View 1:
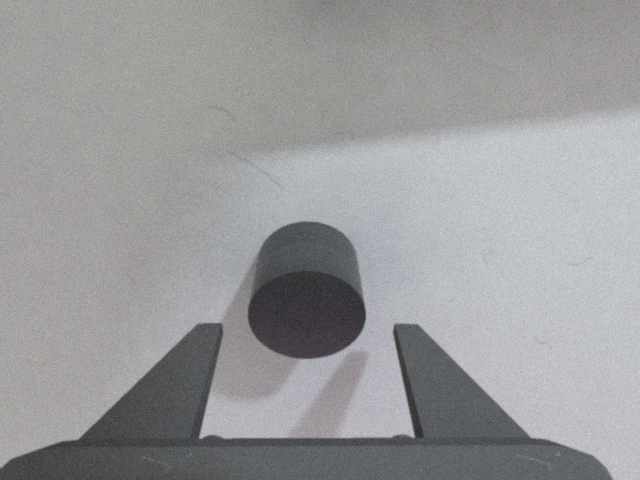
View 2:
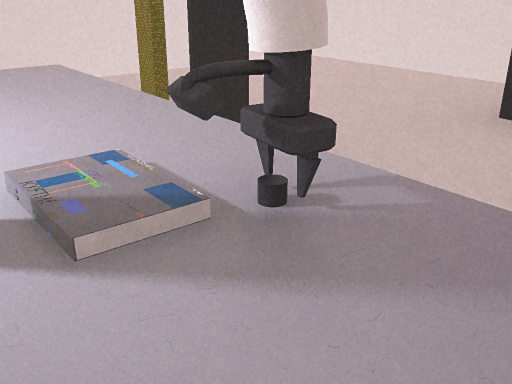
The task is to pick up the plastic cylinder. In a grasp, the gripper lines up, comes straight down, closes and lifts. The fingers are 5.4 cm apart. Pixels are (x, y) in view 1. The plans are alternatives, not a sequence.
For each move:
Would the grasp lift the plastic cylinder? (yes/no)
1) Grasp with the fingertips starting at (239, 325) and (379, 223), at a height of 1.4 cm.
yes
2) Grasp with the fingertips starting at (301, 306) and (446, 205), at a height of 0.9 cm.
no
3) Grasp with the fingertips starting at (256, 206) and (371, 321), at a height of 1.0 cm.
yes
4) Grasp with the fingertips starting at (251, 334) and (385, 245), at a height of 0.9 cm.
yes
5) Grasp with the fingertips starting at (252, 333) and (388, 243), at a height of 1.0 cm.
yes
